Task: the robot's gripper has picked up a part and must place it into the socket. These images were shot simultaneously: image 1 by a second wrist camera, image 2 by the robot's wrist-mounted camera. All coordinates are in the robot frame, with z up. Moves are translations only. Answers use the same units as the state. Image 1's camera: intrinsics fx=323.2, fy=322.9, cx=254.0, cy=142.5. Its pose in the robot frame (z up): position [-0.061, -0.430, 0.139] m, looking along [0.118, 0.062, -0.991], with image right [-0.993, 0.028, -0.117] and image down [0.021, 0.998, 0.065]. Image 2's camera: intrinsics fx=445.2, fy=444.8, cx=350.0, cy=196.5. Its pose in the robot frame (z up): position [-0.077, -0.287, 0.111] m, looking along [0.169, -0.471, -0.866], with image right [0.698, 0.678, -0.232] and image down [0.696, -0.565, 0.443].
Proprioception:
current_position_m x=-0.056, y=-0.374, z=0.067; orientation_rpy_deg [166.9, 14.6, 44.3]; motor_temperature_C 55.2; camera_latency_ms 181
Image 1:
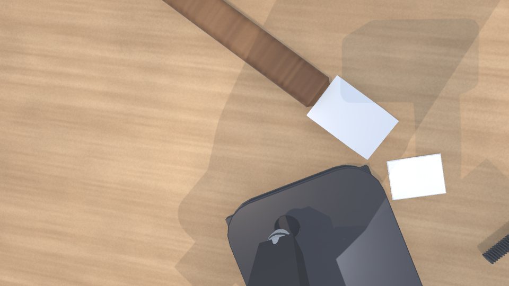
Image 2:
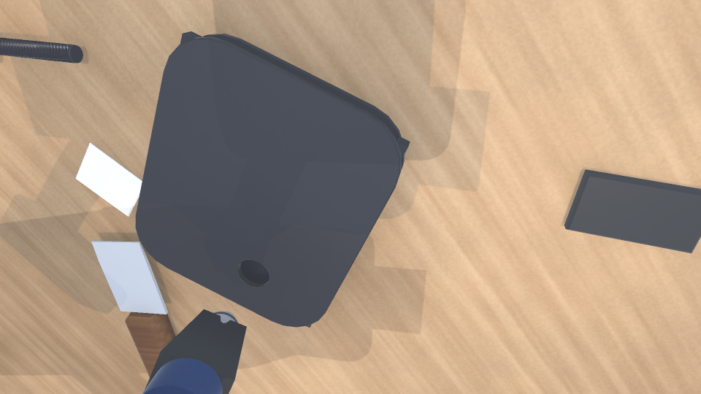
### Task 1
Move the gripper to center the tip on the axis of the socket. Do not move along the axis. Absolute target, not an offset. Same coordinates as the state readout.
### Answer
x=-0.058, y=-0.371, z=0.067
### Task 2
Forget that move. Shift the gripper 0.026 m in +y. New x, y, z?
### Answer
x=-0.056, y=-0.348, z=0.067
